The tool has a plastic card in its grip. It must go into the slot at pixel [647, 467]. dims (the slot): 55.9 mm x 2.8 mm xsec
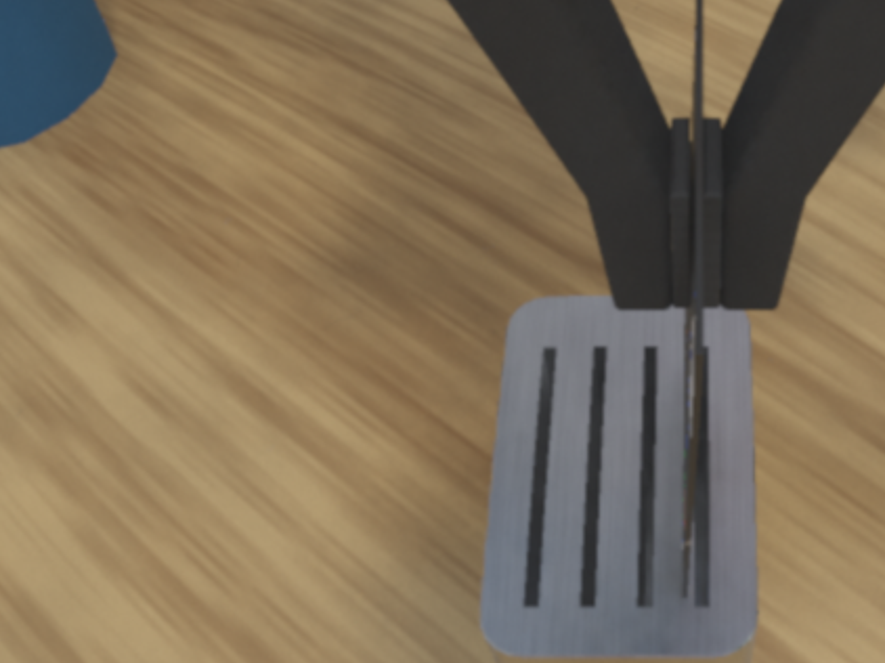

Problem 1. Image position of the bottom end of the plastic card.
(685, 454)

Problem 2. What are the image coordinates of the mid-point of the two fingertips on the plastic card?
(696, 269)

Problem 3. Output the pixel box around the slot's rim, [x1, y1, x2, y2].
[636, 345, 658, 607]

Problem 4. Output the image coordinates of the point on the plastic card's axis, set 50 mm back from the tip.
(692, 310)

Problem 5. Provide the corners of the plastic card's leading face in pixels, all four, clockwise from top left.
(684, 331), (688, 331), (687, 590), (682, 590)

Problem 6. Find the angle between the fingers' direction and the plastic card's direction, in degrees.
7°

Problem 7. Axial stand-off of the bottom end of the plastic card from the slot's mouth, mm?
3.7 mm

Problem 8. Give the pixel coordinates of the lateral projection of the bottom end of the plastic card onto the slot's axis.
(647, 457)

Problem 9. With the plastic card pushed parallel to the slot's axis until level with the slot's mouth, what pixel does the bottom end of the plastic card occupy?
(685, 465)

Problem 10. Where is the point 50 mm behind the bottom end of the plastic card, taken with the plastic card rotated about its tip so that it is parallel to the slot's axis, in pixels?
(685, 272)

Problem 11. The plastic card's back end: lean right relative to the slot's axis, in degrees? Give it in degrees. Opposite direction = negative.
1

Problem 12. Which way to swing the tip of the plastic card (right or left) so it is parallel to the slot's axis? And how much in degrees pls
Right, 1°

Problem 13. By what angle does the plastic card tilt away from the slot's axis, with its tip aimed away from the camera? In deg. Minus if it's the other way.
8
